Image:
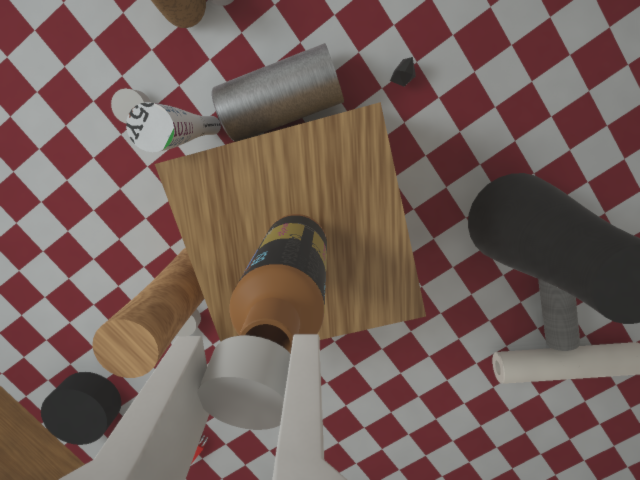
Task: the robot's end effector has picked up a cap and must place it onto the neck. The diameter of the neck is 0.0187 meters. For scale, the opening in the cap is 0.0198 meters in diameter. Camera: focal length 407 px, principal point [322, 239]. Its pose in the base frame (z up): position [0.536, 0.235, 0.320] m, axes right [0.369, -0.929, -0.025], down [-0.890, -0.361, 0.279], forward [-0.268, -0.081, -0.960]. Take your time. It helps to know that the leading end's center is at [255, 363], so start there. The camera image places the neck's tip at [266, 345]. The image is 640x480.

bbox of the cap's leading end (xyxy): [213, 334, 298, 388]
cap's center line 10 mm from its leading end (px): [246, 395]
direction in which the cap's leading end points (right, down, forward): [0.13, -0.60, 0.79]
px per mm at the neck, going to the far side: 2.8
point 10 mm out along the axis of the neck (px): [261, 364]
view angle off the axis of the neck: 32°
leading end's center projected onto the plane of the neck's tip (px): [263, 339]

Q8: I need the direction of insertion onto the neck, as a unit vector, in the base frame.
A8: [0.00, 0.00, -1.00]

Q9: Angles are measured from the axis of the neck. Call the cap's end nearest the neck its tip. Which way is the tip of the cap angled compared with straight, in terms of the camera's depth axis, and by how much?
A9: Toward the camera, 22°

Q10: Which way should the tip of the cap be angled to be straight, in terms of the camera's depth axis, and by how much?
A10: Away from the camera, 22°

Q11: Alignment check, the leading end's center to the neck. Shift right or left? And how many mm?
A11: right, 1.6 mm

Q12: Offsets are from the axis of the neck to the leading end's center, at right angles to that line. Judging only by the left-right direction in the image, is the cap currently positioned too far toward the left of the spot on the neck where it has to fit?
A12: Yes

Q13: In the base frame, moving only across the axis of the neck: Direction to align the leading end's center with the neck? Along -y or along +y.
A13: -y

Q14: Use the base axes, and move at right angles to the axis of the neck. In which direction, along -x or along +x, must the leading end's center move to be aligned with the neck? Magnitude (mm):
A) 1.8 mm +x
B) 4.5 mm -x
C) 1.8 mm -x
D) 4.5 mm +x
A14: C

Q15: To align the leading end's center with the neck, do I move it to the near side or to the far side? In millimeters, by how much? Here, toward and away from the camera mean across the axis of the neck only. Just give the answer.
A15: far side, 1.9 mm

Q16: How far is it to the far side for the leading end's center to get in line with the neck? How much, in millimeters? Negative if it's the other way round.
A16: 1.9
